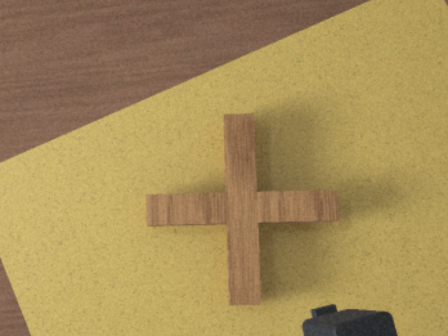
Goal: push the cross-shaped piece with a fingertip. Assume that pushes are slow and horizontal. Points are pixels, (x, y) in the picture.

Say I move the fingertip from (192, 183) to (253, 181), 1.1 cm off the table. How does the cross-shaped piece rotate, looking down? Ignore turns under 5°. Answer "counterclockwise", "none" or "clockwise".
clockwise
